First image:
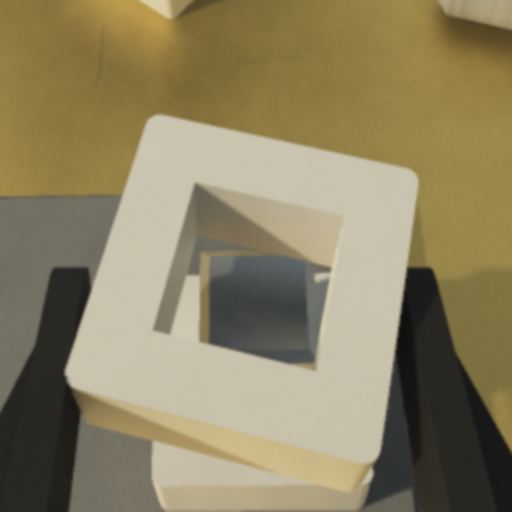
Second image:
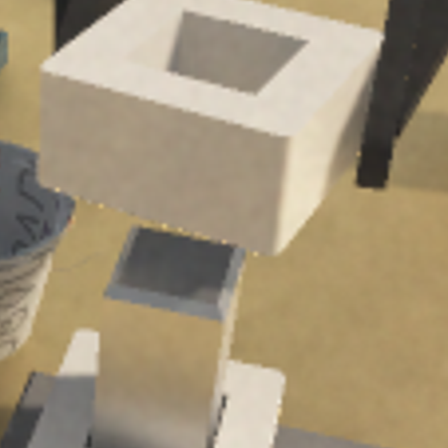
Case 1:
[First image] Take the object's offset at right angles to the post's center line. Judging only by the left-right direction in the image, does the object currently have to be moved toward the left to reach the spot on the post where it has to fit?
No
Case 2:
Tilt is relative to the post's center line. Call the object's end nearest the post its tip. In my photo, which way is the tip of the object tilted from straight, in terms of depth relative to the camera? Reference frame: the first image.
Away from the camera
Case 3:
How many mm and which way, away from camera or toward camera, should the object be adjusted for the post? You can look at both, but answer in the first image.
6.6 mm away from the camera.
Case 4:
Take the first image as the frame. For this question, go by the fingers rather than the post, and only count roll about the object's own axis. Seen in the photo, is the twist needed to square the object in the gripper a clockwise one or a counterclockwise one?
It's a counterclockwise twist.
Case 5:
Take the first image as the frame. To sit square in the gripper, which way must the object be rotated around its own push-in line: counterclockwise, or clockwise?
It must be rotated counterclockwise, by 14 degrees.
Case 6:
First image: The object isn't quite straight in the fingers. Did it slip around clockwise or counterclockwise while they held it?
It slipped around clockwise, 14 degrees.
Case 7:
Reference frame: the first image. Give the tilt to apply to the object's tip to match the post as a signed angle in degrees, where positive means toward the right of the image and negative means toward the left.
+2°
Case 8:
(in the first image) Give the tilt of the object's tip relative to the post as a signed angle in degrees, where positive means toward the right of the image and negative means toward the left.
-2°
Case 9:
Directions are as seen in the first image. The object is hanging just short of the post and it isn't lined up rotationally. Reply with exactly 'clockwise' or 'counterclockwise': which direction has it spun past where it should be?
clockwise
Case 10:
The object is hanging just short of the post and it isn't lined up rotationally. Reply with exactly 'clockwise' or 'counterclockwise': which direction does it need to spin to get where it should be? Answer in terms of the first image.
counterclockwise
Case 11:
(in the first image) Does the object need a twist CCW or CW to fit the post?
It needs a 14° twist CCW.
